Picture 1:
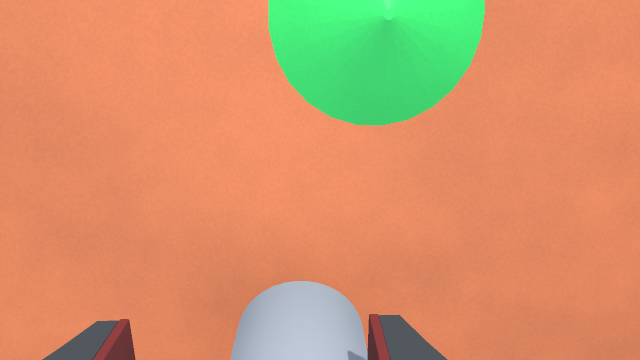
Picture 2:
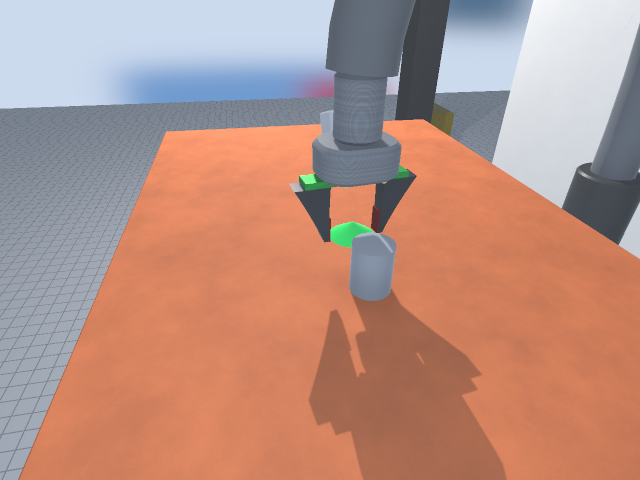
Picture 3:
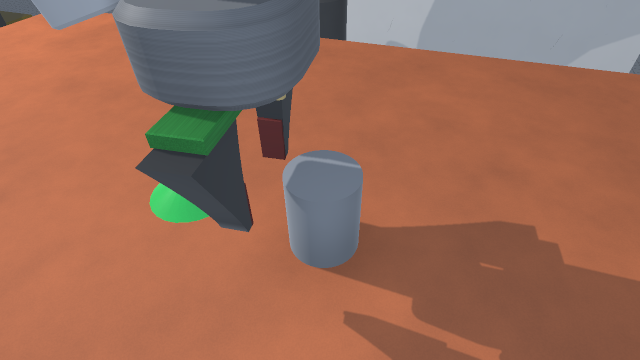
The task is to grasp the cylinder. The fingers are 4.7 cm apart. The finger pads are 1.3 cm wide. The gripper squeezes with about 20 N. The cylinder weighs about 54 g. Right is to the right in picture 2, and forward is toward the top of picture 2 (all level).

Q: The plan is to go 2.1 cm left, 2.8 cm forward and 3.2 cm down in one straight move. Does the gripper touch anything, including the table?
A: No
